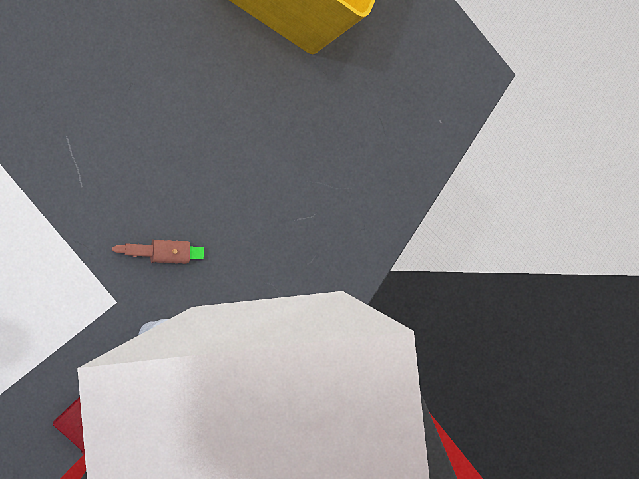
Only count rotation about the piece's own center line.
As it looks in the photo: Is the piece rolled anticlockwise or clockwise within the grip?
Anticlockwise
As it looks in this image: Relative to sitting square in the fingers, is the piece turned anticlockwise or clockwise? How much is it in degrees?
5° anticlockwise
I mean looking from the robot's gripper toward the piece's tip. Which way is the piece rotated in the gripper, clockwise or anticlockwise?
Anticlockwise
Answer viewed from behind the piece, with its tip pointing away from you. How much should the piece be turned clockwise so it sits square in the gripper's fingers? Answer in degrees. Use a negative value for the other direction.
5
